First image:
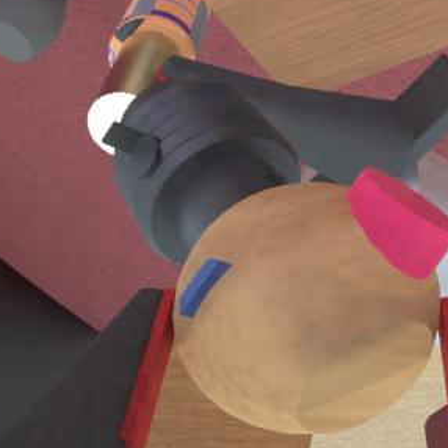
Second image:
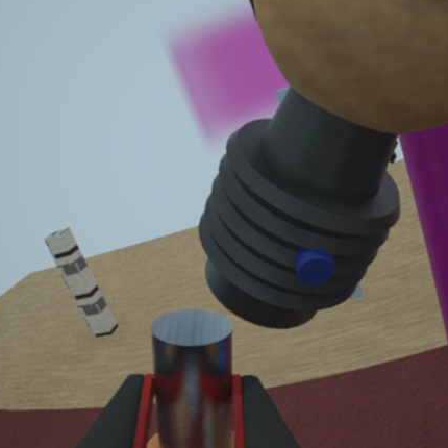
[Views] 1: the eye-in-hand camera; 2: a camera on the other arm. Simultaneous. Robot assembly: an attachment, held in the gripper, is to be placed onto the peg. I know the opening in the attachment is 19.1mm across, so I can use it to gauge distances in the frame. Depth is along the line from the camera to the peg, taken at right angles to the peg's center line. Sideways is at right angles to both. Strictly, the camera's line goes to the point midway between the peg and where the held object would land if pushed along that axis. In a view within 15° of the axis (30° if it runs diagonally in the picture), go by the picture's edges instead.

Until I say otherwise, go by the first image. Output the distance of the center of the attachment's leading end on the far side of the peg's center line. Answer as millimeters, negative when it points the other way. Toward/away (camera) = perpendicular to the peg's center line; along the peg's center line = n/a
-12.0

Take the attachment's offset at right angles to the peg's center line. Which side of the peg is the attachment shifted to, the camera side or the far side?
The camera side, 12.0 mm.

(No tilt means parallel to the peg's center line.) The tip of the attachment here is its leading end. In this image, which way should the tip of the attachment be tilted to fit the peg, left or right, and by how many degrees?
Right, 27 degrees

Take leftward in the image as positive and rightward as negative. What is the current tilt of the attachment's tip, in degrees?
27°
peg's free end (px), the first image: (124, 126)
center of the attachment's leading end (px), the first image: (172, 127)
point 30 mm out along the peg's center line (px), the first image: (95, 204)
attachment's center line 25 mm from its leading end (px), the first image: (220, 194)
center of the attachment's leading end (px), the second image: (263, 282)
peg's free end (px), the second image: (191, 326)
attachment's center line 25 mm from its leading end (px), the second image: (312, 180)
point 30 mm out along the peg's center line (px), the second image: (188, 190)
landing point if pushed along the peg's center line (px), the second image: (262, 337)
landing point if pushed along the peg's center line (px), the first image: (180, 99)

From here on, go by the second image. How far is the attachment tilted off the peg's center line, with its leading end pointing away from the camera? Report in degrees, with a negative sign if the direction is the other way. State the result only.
23

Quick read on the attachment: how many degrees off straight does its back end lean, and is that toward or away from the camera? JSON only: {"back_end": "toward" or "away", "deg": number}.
{"back_end": "toward", "deg": 23}
